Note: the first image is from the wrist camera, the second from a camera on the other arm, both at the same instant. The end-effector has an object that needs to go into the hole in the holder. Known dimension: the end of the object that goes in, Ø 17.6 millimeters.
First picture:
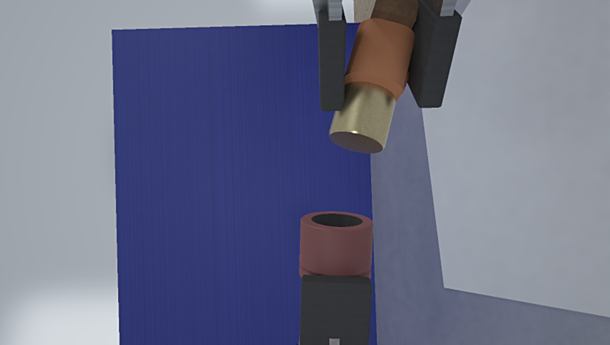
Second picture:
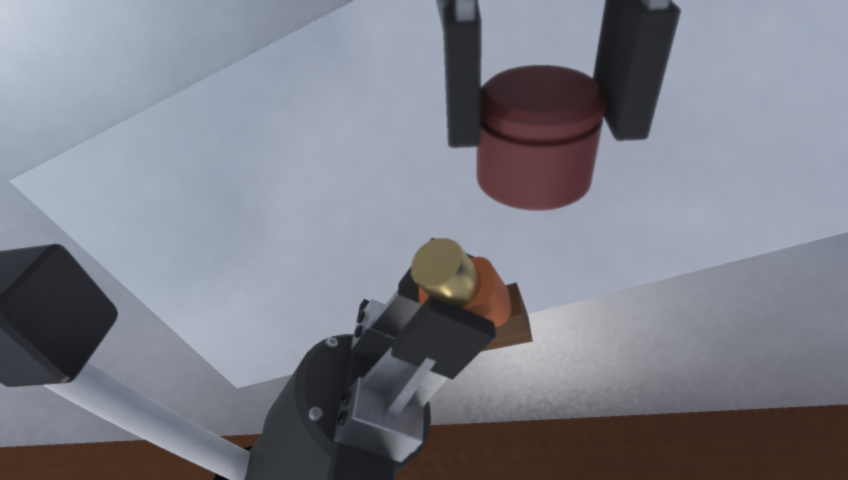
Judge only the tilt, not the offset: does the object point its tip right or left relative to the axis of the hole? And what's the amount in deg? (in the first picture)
left, 12 deg
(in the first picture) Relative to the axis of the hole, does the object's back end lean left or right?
right
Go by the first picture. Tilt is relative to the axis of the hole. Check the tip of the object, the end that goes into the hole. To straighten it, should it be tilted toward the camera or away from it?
Away from it
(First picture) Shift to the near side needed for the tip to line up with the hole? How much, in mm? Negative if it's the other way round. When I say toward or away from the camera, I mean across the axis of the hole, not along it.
-25.8
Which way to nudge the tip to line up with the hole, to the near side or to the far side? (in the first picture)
far side
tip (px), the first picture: (355, 143)
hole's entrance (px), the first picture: (336, 219)
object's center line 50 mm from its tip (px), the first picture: (391, 7)
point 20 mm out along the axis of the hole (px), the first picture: (338, 169)
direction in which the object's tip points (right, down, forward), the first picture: [-0.27, 0.94, -0.22]
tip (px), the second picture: (436, 261)
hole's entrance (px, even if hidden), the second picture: (532, 177)
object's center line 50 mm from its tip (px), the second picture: (488, 325)
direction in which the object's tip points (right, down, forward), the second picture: [-0.41, -0.52, -0.75]
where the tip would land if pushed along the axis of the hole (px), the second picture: (429, 174)
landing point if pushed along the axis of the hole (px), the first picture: (351, 241)
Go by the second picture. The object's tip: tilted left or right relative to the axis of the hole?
left
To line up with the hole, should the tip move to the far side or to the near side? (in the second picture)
near side
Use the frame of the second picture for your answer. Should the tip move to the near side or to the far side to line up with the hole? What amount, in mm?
near side, 1.4 mm
